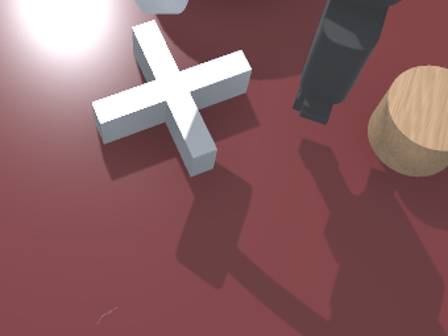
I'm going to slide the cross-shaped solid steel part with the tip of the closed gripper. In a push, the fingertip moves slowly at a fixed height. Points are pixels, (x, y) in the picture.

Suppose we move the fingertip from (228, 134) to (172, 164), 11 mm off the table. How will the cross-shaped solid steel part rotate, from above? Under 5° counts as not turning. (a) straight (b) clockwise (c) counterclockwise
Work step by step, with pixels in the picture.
In the picture, it goes mostly left.
The center of mass is at (172, 97).
The push's line passes below the center of mass.
Pushing left, below the center of mass, turns it clockwise.
Answer: b
